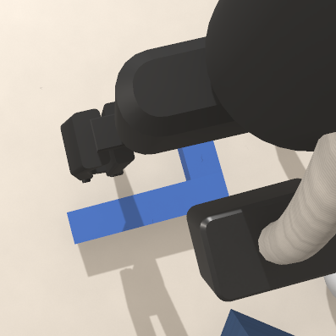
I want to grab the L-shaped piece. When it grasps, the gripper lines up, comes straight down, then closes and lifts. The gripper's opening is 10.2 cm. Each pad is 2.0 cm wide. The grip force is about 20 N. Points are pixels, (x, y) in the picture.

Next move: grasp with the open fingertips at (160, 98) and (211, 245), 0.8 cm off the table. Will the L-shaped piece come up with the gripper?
Yes.
